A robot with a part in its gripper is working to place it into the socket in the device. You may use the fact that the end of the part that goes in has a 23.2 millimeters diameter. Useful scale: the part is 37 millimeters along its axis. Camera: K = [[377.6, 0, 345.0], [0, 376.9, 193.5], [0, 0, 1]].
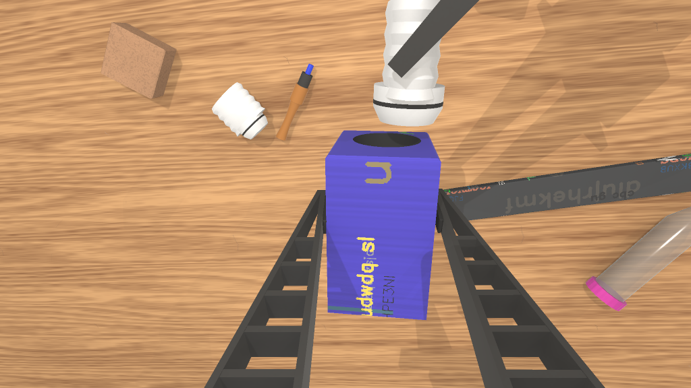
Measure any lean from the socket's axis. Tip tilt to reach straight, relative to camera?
2° toward the camera.
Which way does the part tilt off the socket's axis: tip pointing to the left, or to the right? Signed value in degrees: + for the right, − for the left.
-1
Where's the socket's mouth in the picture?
(386, 139)
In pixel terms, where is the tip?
(406, 120)
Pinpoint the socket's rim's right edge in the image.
(421, 140)
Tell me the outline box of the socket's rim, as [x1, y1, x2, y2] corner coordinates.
[352, 132, 421, 147]
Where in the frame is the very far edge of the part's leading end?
(405, 115)
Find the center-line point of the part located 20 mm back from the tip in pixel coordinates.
(411, 59)
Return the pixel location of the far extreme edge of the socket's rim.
(387, 132)
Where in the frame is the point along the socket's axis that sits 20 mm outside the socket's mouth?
(389, 79)
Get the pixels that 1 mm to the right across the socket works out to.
2.9
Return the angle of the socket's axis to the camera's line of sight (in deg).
78
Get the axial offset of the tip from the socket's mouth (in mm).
6.3
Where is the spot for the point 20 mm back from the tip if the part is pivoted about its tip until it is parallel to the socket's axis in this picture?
(409, 59)
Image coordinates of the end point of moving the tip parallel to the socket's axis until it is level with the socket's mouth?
(405, 138)
